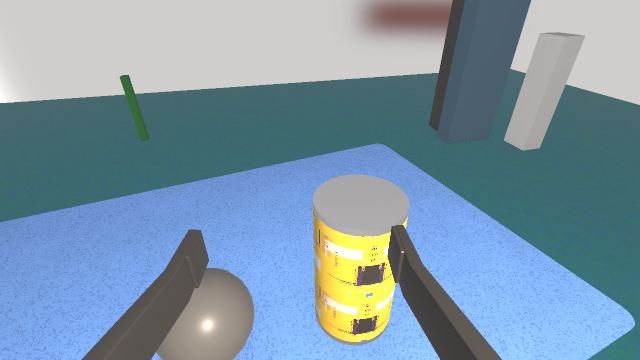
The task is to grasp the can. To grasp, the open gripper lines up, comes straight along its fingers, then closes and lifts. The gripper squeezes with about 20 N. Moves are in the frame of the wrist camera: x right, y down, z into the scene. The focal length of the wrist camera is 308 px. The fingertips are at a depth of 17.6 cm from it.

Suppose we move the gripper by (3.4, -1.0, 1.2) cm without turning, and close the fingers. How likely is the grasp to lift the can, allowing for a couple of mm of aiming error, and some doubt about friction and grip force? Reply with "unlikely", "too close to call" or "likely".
unlikely

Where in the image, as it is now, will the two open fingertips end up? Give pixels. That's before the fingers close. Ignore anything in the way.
(269, 224) and (440, 221)

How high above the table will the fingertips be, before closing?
12.4 cm

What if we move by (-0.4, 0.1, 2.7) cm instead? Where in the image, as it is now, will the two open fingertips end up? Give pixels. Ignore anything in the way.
(214, 238) and (374, 234)

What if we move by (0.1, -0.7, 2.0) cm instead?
(219, 227) and (383, 224)

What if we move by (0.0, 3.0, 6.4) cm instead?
(236, 266) and (370, 263)

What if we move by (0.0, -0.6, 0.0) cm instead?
(205, 234) and (389, 230)

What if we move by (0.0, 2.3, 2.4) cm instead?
(219, 272) and (380, 269)

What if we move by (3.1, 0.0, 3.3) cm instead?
(269, 234) and (423, 231)

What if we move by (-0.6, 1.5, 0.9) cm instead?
(201, 267) and (376, 263)
